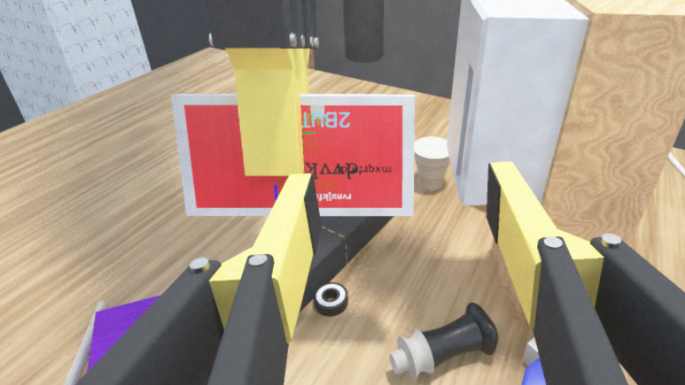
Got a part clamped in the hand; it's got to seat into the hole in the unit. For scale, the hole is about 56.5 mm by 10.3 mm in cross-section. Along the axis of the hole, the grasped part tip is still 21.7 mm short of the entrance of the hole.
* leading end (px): (413, 156)
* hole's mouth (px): (463, 128)
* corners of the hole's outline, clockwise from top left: (469, 62), (473, 72), (458, 187), (455, 174)
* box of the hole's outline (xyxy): [455, 62, 473, 187]
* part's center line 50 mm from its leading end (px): (301, 156)
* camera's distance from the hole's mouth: 20.4 cm
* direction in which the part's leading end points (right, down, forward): [1.00, 0.00, 0.01]
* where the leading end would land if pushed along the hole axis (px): (461, 156)
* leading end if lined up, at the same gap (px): (414, 128)
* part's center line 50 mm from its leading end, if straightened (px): (300, 155)
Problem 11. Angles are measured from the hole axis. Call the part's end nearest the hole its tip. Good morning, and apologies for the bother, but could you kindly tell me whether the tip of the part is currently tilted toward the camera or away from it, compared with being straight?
Toward
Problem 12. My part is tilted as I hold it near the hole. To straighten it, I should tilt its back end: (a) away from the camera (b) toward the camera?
b
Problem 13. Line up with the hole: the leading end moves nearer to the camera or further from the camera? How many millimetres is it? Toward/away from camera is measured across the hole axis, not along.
Unclear from this view: probably between 7.0 mm nearer and 3.0 mm further. A closer look or another angle would help.
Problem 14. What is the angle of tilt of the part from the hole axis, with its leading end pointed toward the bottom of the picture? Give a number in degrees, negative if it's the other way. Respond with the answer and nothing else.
0
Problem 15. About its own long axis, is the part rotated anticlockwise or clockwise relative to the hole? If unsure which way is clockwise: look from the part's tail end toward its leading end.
anticlockwise
